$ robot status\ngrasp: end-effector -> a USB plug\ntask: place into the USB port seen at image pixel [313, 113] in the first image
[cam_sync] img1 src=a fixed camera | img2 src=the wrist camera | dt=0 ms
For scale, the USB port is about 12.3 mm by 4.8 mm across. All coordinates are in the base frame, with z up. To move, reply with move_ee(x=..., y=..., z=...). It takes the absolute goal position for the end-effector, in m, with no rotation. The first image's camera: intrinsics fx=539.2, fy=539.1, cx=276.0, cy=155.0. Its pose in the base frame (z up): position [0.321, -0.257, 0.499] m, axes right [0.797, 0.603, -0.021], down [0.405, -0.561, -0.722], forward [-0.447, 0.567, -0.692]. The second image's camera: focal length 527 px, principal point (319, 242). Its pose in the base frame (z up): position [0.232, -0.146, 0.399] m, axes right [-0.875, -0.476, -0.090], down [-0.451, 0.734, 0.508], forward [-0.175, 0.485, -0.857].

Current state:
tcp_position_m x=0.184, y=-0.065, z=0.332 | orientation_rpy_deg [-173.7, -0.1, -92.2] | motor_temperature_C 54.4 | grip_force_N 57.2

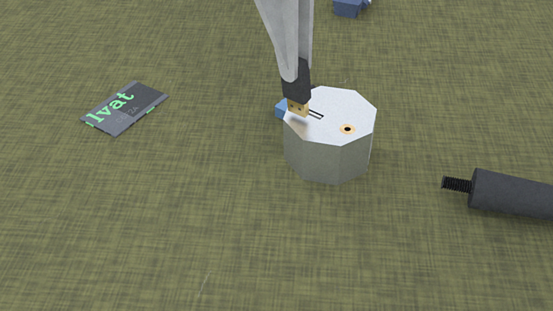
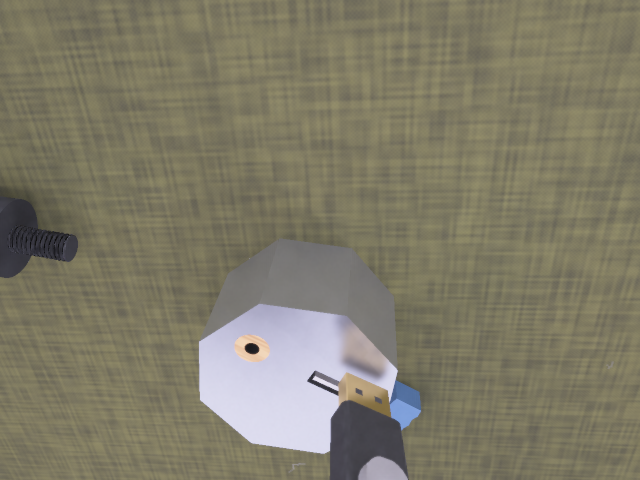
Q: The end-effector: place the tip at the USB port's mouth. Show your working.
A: Now at x=0.184, y=-0.065, z=0.332
Move by x=0.006, y=0.007, z=-0.003
x: 0.184 + 0.006 = 0.190
y: -0.065 + 0.007 = -0.058
z: 0.332 - 0.003 = 0.329
Final answer: move_ee(x=0.190, y=-0.058, z=0.329)
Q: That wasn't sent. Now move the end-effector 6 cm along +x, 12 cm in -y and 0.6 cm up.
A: move_ee(x=0.244, y=-0.185, z=0.338)
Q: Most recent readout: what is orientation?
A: [-173.7, -0.1, -92.2]
